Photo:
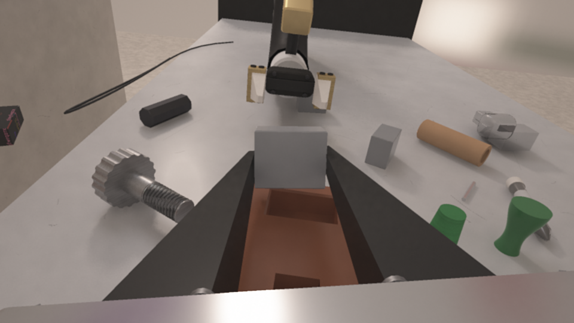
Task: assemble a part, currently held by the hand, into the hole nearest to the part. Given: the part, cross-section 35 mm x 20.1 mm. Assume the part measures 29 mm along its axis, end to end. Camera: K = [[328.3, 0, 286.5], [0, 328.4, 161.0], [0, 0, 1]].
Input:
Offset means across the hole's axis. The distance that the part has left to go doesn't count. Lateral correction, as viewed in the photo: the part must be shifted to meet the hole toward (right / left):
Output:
Right
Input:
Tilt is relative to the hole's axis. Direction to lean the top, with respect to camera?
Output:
Toward the camera.
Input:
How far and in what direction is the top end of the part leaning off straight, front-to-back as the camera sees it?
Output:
18° away from the camera
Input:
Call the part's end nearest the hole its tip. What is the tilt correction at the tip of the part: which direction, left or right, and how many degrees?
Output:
Left, 6°
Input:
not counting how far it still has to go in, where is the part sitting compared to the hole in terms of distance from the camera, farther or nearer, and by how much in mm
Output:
farther, 2 mm
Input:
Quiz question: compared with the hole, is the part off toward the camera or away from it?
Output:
Away from it
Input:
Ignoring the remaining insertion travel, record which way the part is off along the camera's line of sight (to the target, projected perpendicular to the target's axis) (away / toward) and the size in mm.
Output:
Away, 2 mm
